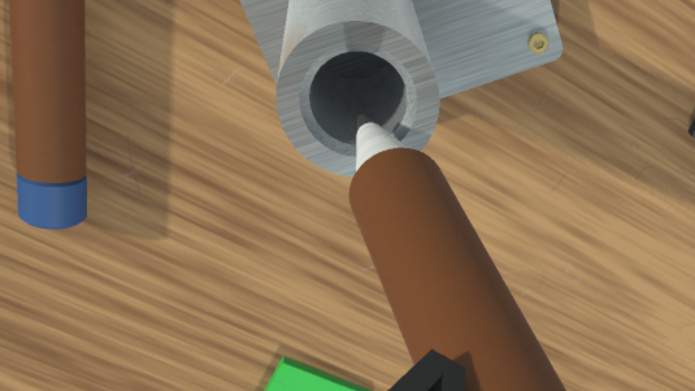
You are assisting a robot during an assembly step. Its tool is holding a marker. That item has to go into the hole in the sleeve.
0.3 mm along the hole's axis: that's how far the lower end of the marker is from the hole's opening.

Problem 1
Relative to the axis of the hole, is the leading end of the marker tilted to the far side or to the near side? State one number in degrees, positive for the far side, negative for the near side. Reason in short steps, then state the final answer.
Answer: Leading end at (361, 118)
50 mm back along its center line: (437, 275)
If it were straight, that would be at (372, 242)
The difference has a component of 41.5 px to the far side
At about 6.98 px/mm, that's 41.5 / 6.98 = 5.9 mm
Its tail end leans asin(5.9 / 50) = 7° that way, so its leading end points to the near side
Answer: -7
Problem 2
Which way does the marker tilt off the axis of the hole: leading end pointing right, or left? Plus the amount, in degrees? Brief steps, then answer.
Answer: Leading end at (361, 118)
50 mm back along its center line: (437, 275)
If it were straight, that would be at (372, 242)
The difference has a component of 63.0 px right
At about 7.81 px/mm, that's 63.0 / 7.81 = 8.1 mm
Its tail end leans asin(8.1 / 50) = 9° that way, so its leading end points left
Answer: 9° left
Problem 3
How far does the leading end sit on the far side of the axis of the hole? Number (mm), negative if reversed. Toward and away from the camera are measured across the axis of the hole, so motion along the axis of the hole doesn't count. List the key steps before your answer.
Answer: Leading end at (361, 118), hole at (359, 102)
Gap along the axis ≈ 0.3 mm
Pushed straight in, it lands at (361, 117)
Its miss has a component of 15.8 px to the far side
Scale that way ≈ 5.8 px/mm
Offset = 15.8 / 5.8 = 2.7 mm
Answer: 2.7
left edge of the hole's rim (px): (309, 104)
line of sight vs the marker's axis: 27°
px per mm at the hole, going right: 6.1
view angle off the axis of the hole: 17°
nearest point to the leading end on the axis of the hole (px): (359, 102)
